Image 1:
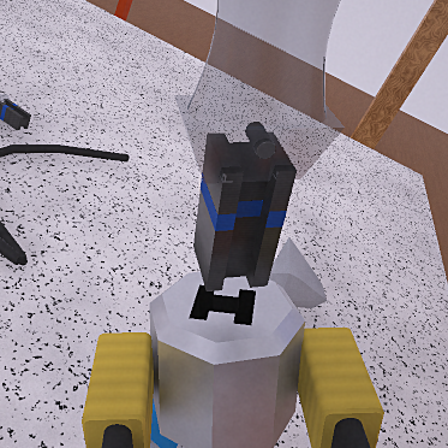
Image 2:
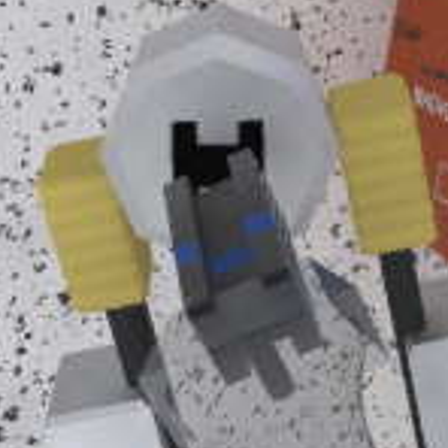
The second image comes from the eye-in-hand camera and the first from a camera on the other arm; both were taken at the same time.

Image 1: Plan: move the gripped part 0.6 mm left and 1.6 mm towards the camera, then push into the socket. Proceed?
No. That move goes the wrong way. Swing the gripped part's back end 6 degrees left and 14 degrees away from the camera, pivoting on its tip. Turn it 23 degrees clockwise, as seen from its back end. Move the gripped part 0.6 mm left and 1.6 mm away from the camera. Then push it straight in.
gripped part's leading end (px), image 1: (228, 267)
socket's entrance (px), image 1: (223, 303)
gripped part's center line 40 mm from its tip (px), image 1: (271, 35)
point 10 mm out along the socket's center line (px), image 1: (225, 254)
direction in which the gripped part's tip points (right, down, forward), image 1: [-0.09, 0.79, 0.61]
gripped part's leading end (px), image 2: (224, 200)
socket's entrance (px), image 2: (218, 165)
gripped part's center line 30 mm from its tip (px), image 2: (266, 373)
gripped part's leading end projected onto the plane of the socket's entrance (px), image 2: (225, 178)
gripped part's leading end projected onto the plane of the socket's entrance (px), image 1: (227, 309)

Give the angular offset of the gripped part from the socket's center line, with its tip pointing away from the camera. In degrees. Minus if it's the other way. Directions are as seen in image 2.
-13
